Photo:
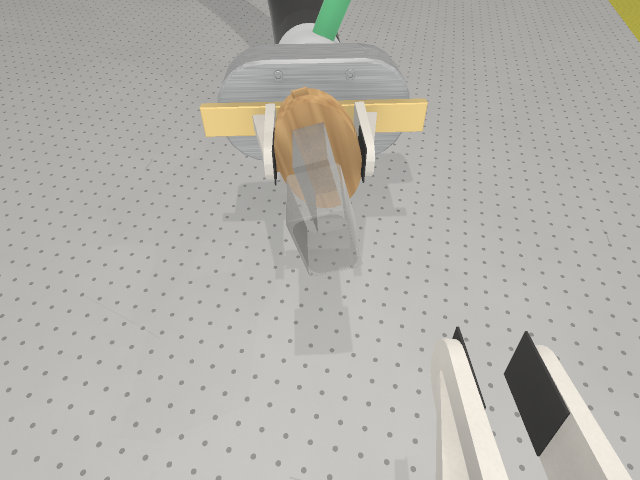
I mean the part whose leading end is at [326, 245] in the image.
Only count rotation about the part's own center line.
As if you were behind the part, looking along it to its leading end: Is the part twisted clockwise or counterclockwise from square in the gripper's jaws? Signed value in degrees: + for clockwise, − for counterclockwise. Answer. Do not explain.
+15
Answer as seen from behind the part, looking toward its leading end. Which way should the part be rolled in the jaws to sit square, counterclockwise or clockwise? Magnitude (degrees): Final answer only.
counterclockwise, 15°
